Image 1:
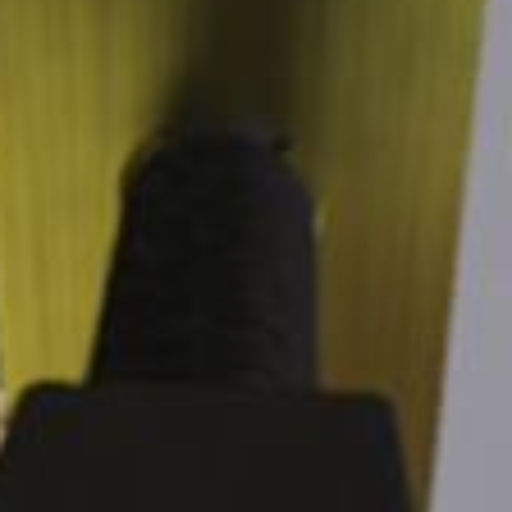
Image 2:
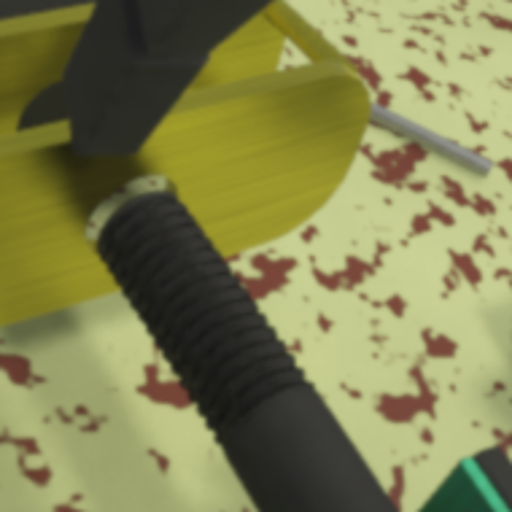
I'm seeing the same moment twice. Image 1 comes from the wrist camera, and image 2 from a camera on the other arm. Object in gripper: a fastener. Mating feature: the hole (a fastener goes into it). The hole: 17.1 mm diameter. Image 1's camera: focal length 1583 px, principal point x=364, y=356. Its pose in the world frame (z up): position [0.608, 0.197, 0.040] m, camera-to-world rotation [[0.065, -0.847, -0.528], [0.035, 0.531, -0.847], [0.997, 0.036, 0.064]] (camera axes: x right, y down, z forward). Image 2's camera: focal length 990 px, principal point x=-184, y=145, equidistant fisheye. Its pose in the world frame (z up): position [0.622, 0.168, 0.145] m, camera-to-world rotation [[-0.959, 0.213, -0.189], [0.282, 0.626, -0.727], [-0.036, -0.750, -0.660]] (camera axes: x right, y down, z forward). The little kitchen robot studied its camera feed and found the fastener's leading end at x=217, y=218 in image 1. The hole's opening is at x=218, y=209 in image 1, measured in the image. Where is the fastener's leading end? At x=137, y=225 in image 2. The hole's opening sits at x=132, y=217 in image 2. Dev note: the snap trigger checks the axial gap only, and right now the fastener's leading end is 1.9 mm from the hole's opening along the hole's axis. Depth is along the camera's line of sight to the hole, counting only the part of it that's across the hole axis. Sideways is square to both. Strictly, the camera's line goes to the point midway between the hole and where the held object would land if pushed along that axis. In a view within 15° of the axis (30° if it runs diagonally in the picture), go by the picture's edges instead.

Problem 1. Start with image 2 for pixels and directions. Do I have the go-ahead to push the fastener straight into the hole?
Yes. It's lined up and straight, so slide it straight in.
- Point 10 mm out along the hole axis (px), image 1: x=212, y=268
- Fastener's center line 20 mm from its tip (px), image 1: x=205, y=347
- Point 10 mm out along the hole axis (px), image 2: x=164, y=261
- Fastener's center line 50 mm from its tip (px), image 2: x=310, y=485
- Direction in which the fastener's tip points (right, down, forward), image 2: [-0.28, -0.63, 0.73]
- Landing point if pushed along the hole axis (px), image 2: x=132, y=217
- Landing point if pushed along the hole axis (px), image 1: x=218, y=207
